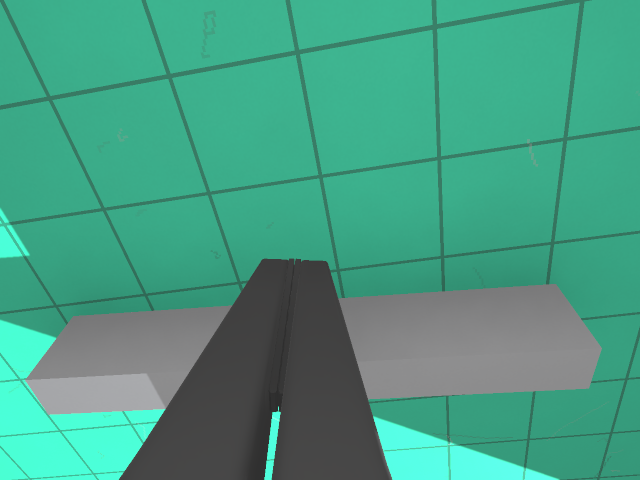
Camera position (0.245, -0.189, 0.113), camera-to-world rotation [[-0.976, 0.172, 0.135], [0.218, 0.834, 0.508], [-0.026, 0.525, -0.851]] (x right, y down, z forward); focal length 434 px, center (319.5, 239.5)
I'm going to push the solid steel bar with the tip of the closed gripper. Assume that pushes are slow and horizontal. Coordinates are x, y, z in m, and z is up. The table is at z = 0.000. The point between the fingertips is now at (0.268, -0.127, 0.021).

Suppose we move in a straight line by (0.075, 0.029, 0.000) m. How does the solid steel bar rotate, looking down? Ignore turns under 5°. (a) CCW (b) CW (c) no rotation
a

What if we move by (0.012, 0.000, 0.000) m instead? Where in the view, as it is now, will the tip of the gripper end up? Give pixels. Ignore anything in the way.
(250, 274)

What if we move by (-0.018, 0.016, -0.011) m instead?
(370, 277)
